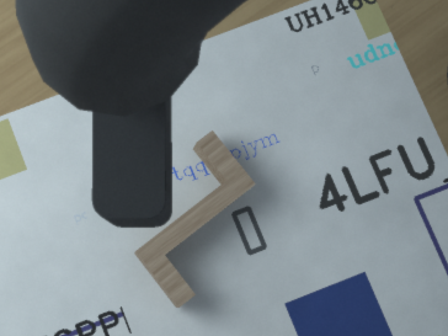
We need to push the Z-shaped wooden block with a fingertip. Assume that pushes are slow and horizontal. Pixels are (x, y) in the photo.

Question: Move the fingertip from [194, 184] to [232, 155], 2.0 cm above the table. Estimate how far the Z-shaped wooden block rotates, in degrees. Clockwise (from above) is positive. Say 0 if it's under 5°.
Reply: 9
